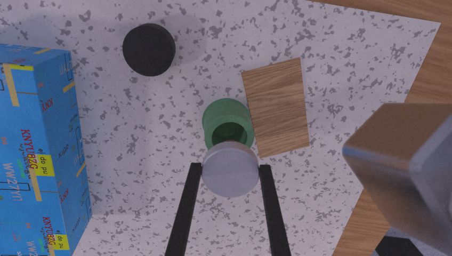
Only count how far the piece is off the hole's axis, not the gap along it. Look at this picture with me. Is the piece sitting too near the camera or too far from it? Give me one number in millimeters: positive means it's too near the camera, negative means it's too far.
-7.5 mm
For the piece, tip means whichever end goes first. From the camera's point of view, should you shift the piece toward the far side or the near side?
The near side
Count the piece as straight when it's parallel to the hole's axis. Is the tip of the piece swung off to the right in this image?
Yes.
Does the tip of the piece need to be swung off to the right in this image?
No.
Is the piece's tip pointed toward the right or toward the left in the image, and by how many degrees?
Toward the right, 6°
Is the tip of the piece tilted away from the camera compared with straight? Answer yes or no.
yes
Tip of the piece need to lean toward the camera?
Yes
